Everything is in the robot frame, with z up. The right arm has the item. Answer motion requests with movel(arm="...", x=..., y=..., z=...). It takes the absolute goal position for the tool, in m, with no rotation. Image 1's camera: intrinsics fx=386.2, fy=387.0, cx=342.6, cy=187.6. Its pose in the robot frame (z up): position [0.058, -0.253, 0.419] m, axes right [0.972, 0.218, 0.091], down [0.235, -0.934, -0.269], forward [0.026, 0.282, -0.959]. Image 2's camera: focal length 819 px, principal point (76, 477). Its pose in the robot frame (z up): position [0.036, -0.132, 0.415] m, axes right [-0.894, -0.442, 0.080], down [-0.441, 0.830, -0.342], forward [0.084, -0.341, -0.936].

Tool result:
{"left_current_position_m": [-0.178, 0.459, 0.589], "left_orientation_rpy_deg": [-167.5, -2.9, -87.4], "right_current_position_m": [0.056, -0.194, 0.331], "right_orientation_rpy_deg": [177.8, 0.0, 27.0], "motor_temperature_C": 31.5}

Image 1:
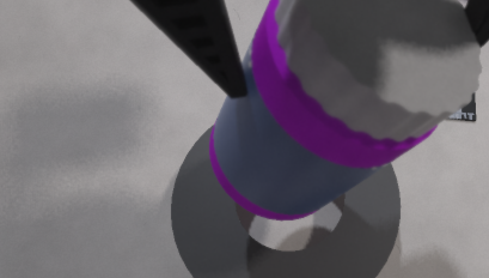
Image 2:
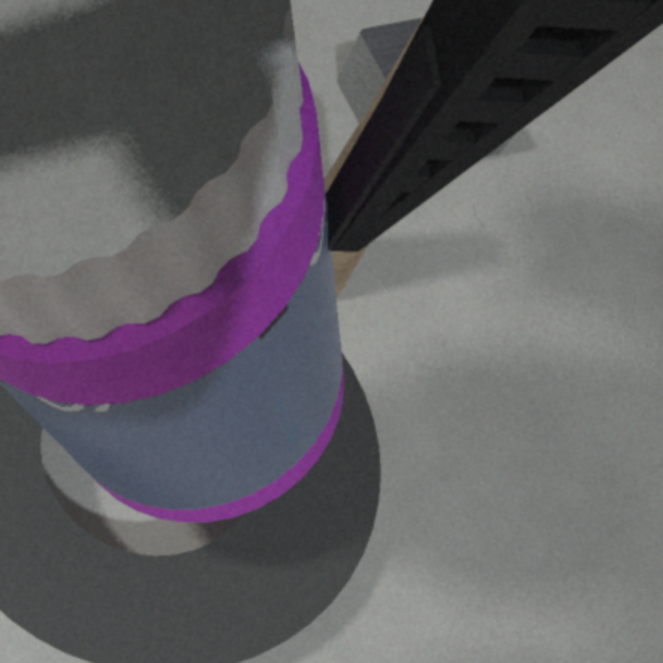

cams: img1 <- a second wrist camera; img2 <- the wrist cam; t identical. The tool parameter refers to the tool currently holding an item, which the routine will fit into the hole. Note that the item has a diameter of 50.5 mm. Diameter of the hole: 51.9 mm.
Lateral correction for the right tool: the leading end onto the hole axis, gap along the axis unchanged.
movel(arm="right", x=0.061, y=-0.198, z=0.331)
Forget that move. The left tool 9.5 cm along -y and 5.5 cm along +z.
movel(arm="left", x=-0.178, y=0.364, z=0.644)
